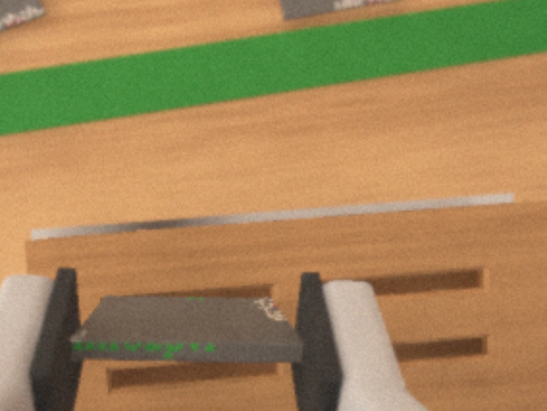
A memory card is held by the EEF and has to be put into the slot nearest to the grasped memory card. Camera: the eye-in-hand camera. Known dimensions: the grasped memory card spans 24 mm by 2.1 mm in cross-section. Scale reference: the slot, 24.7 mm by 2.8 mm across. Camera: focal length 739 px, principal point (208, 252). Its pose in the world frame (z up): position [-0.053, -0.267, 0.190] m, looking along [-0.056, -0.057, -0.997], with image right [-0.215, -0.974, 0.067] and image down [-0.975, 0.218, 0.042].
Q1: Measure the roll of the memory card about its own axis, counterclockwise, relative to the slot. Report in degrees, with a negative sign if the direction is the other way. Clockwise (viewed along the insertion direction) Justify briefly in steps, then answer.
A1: Across its leading end, its midline runs from (105, 302) to (270, 305)
Matched to the slot, that would run from (106, 310) to (270, 297)
So it's rolled about 5° clockwise
Answer: -5

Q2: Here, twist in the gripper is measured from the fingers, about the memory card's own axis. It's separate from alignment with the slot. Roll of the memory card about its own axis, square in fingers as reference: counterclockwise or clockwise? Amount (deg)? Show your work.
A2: Across its leading end, its midline runs from (105, 302) to (270, 305)
Square in the fingers, that would run from (105, 302) to (270, 305)
So it's rolled about 0°
Answer: 0 degrees

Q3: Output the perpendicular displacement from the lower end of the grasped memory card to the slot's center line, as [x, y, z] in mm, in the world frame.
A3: [-0.1, -0.2, 0.0]

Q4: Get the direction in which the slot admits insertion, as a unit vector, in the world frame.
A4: [0.00, 0.00, -1.00]

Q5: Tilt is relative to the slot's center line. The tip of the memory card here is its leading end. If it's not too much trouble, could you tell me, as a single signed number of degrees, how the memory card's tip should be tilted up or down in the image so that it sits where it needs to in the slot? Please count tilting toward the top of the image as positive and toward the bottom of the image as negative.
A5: -2°

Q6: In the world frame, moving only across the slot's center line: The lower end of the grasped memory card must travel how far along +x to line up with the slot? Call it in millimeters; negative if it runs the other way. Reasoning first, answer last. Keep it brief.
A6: Move right ≈ 0.3 mm, along [-0.22, -0.98, 0.00]
Move down in the image ≈ 0.1 mm, along [-0.98, 0.22, 0.00]
x: 0.3 × -0.22 + 0.1 × -0.98 = -0.2 mm
Answer: -0.2

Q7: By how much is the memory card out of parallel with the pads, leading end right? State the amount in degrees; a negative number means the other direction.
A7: 0

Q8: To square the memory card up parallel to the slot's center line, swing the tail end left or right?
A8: Right

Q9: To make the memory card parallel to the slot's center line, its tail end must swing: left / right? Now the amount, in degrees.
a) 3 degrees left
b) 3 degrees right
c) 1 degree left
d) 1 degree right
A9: b
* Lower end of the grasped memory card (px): (188, 303)
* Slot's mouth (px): (190, 303)
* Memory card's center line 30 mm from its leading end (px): (187, 347)
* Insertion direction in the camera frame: [-0.07, -0.04, 1.00]
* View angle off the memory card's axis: 9 degrees
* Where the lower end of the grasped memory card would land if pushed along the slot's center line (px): (188, 303)
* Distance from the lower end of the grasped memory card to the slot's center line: 0.3 mm
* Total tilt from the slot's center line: 3 degrees
